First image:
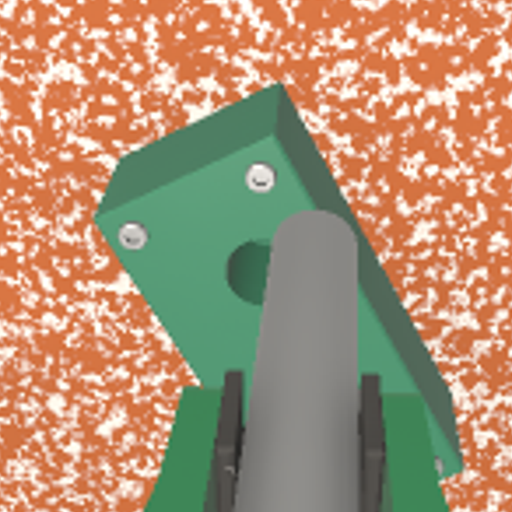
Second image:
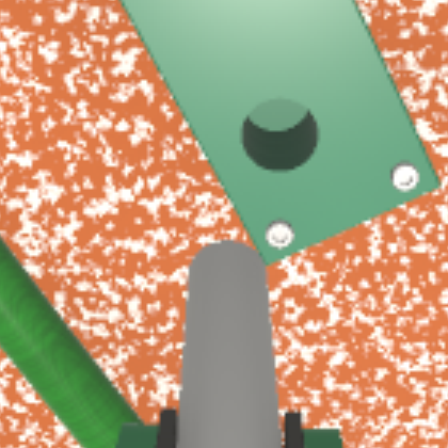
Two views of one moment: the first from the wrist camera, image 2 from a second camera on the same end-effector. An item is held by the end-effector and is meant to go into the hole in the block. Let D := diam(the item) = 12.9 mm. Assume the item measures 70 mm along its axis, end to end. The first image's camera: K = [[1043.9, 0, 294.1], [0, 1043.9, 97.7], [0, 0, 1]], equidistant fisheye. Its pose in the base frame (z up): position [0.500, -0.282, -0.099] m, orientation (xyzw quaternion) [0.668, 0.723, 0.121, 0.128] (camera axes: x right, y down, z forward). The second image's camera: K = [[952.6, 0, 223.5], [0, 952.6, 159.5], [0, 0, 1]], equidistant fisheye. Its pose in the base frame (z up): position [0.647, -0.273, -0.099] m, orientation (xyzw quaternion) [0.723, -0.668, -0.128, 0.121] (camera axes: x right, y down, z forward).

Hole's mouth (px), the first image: [264, 273]
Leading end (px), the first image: [314, 247]
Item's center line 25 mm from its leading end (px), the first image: [308, 337]
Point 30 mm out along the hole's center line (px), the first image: [254, 370]
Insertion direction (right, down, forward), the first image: [0.02, -0.34, 0.94]
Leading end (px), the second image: [227, 275]
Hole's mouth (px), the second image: [280, 135]
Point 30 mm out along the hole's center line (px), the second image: [286, 200]
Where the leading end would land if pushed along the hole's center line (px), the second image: [229, 222]
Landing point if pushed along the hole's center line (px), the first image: [315, 187]

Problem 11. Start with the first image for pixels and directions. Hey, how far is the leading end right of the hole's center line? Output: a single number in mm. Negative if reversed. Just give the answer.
8

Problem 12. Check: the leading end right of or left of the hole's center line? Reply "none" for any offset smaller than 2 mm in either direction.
Right

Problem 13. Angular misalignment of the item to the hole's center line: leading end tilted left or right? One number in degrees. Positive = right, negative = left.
1

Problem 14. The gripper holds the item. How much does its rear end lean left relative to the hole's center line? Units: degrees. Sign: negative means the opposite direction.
1

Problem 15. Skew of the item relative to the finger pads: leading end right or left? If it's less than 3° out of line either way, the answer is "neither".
neither

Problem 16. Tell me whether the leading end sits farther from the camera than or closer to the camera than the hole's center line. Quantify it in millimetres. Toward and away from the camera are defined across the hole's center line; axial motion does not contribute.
17 mm closer

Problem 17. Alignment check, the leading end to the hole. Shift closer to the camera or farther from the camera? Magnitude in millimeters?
17 mm farther

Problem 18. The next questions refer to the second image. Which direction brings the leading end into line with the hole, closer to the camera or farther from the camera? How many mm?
17 mm closer
